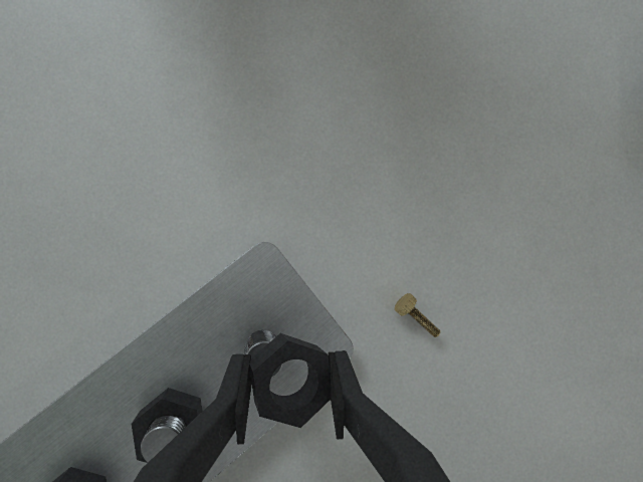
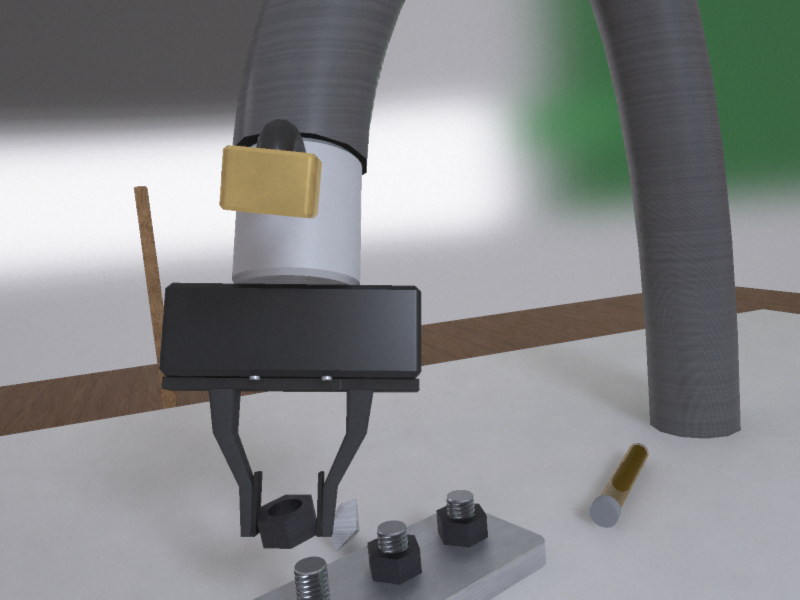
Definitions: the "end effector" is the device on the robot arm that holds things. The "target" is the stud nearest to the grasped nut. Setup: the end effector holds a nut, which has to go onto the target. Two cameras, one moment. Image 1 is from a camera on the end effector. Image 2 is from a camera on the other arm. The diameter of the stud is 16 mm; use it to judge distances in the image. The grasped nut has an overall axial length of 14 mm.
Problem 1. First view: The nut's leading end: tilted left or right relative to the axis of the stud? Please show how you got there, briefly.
Leading end at [286, 372]
10 mm back along its center line: [292, 381]
If it were straight, that would be at [288, 381]
The difference has a component of 3.2 px right
At about 2.97 px/mm, that's 3.2 / 2.97 = 1.1 mm
Its rear end leans asin(1.1 / 10) = 6° that way, so its leading end points left
So: left

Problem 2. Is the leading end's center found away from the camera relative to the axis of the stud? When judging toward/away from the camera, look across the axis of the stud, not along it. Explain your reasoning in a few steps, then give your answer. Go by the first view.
The first view: leading end at [286, 372], stud at [264, 361]
The second view: leading end at [291, 534], stud at [310, 564]
Let g be the gap along the axis, d the offset away from the first view's camera, and s the offset to the right in the first view
s ≈ 7.1 mm
In the first view it looks 5.5 mm out along the axis: 0.27 g + 0.96 d - 0.07 s = 5.5
In the second view it looks 14.6 mm out along the axis: 0.88 g + 0.47 d - 0.02 s = 14.6
Solving: g = 15.8 mm, d = 1.8 mm
So: yes
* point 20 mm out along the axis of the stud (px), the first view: [266, 377]
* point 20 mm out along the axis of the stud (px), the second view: [305, 524]
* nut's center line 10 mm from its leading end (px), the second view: [286, 514]
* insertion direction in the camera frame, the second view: [0.08, 0.99, 0.14]
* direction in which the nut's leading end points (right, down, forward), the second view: [0.19, 0.97, 0.15]
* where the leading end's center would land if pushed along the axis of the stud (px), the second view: [294, 565]
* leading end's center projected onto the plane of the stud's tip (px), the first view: [282, 360]
